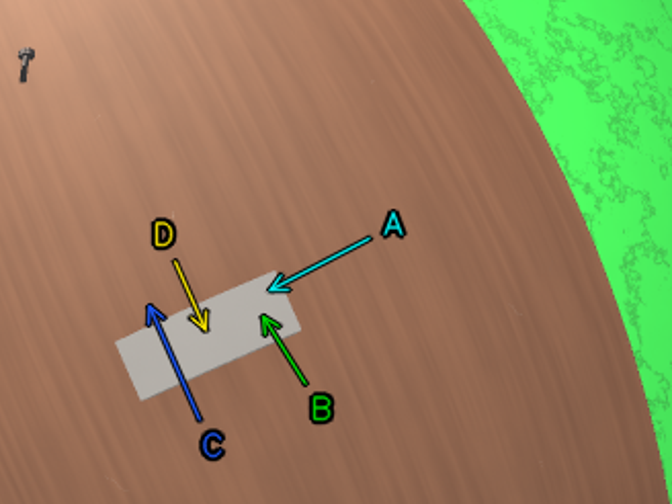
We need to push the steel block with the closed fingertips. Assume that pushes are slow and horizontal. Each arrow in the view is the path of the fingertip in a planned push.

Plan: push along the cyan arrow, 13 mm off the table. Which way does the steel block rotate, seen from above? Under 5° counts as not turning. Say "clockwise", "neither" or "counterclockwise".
neither
